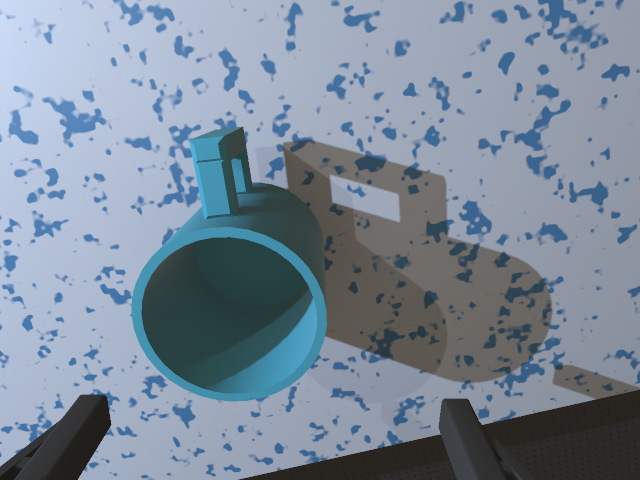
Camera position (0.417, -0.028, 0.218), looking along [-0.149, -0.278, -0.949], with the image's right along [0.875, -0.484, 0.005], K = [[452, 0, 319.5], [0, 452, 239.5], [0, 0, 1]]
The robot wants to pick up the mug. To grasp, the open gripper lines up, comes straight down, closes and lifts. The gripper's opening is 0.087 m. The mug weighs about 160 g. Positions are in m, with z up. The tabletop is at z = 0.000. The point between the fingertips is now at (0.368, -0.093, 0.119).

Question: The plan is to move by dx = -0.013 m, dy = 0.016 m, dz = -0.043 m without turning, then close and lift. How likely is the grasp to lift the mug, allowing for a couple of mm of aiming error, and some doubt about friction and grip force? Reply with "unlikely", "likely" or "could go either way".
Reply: could go either way

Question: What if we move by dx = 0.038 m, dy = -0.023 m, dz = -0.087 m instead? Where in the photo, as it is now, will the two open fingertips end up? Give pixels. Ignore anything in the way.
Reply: (295, 280) and (488, 283)

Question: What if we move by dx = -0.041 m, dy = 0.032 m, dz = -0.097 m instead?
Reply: (87, 254) and (276, 257)

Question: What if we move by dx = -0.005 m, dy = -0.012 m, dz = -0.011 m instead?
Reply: (138, 419) and (431, 422)
